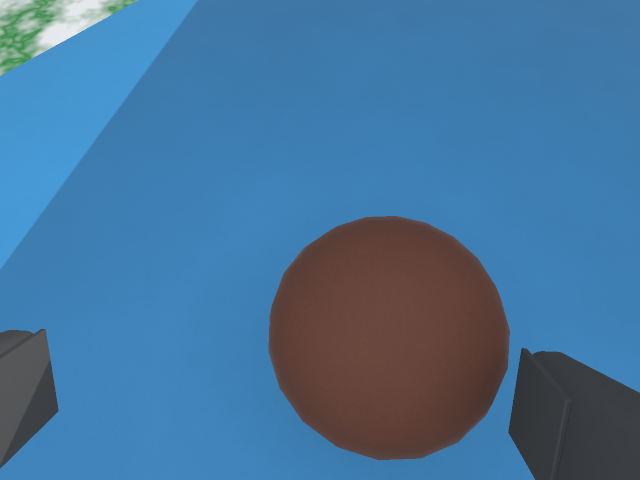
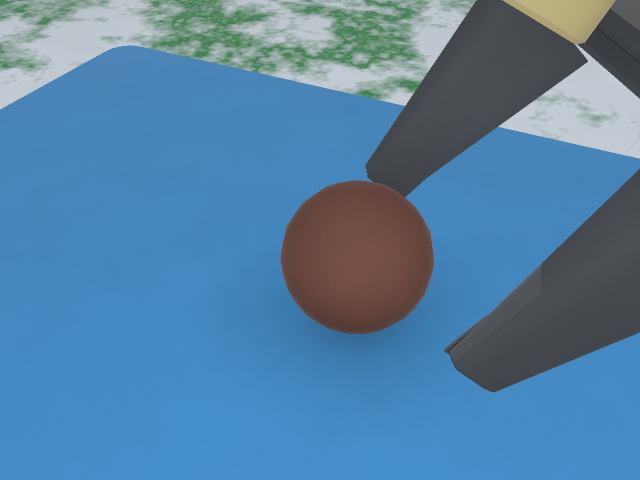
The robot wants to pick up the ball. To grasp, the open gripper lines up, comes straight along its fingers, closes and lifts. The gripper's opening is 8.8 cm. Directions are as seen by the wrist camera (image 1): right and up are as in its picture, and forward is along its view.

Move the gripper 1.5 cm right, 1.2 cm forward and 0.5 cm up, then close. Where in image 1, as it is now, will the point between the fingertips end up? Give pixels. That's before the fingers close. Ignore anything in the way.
(353, 338)

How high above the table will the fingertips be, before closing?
3.0 cm

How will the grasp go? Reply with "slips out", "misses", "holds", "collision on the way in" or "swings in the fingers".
holds

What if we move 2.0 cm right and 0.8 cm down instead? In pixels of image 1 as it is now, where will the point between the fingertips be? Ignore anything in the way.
(382, 423)

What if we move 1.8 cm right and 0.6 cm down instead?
(372, 414)
